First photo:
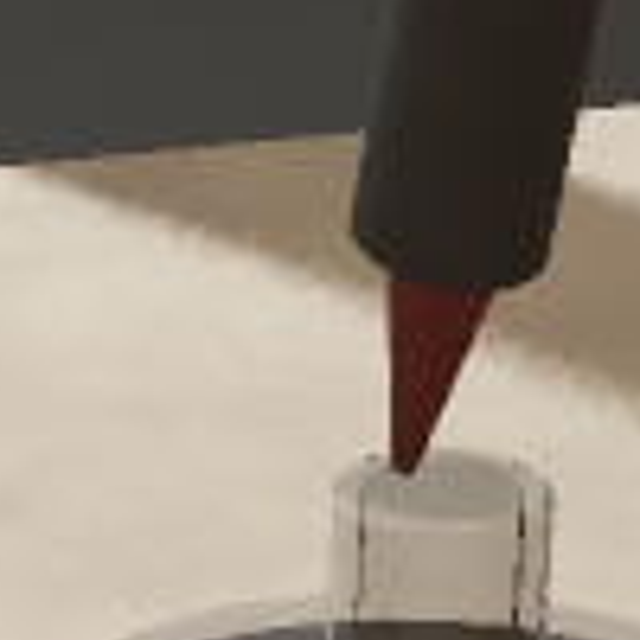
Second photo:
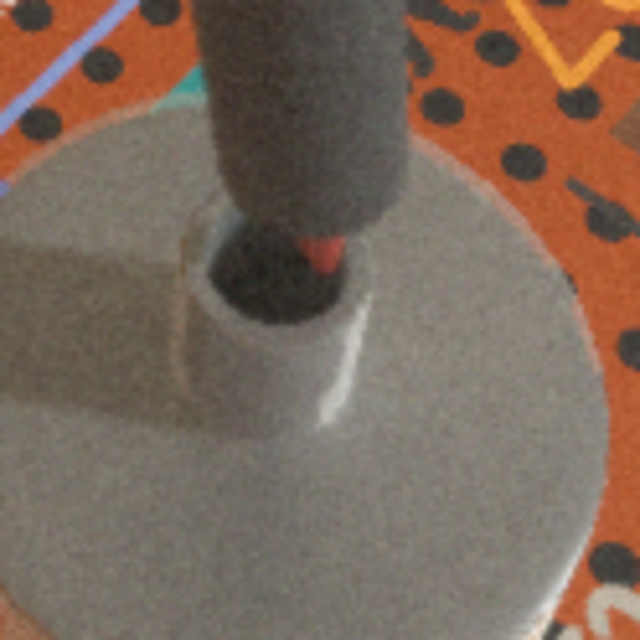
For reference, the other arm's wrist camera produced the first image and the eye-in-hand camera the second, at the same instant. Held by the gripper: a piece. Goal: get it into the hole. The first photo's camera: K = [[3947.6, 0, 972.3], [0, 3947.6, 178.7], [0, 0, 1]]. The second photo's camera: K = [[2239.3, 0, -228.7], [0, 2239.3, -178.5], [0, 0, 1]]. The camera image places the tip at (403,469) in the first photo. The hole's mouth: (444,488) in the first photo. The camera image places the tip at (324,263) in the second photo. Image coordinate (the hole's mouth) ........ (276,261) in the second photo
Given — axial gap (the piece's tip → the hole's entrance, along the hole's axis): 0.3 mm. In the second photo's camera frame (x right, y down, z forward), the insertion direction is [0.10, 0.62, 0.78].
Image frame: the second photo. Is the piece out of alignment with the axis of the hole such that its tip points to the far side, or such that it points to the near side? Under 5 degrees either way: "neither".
neither

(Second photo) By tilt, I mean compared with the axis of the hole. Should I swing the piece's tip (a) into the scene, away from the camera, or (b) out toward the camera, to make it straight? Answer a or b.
b

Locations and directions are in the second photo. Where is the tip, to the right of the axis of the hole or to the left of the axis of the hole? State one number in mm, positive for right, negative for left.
4.1

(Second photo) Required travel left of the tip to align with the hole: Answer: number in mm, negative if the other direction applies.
4.1

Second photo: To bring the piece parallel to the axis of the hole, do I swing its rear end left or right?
Right

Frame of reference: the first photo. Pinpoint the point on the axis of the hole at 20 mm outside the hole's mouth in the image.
(458,249)

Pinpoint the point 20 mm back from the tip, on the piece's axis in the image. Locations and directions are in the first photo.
(448,241)

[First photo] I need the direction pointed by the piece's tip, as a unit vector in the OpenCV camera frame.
[-0.22, 0.91, 0.36]

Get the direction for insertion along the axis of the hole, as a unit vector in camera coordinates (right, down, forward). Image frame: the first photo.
[-0.10, 0.94, 0.32]

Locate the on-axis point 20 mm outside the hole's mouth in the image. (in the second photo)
(294,148)

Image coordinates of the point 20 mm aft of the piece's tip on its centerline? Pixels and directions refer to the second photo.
(312,155)

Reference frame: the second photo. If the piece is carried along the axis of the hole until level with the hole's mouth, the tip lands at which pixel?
(323,264)

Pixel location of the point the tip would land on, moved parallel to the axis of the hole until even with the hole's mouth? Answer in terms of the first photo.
(403,473)

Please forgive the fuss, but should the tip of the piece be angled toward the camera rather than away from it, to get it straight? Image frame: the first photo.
Yes
